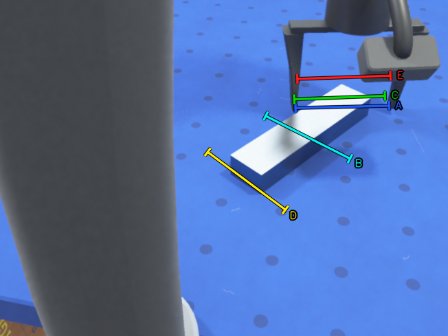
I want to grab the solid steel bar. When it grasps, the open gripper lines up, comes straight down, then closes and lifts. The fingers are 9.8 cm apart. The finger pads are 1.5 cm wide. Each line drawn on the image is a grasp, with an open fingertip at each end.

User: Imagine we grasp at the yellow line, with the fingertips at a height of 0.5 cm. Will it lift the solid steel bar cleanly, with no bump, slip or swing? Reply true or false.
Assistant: false
